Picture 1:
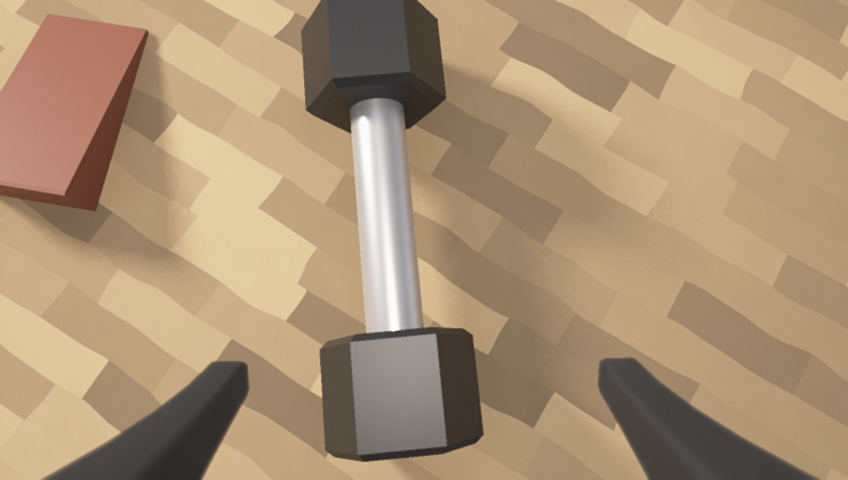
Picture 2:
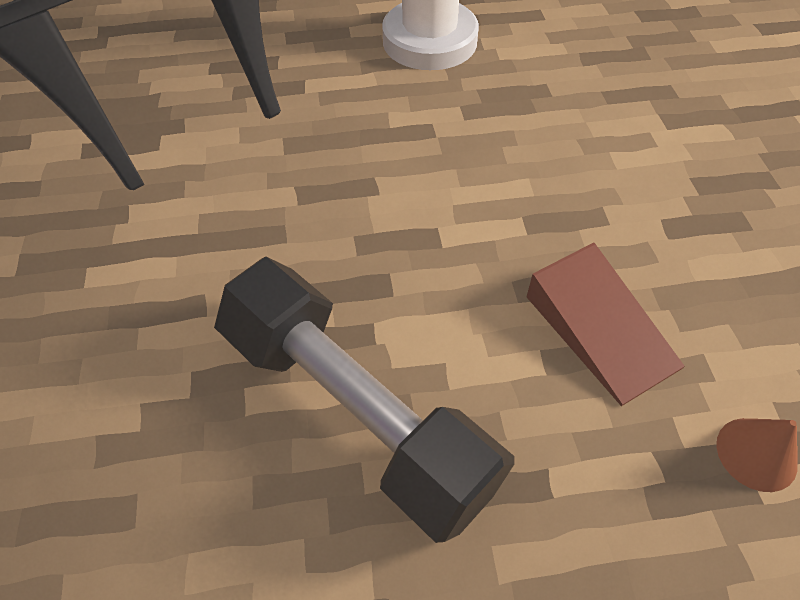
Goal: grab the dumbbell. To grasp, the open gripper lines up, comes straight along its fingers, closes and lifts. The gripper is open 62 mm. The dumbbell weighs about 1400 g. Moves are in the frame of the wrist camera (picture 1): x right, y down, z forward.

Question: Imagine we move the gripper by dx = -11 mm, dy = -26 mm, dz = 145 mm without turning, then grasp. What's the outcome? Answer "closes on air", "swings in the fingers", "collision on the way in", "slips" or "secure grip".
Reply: slips

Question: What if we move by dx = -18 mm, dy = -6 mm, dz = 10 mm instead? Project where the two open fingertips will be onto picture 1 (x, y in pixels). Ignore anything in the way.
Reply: (171, 334) and (491, 331)

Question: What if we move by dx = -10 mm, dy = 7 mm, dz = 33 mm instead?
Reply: (246, 375) and (516, 373)
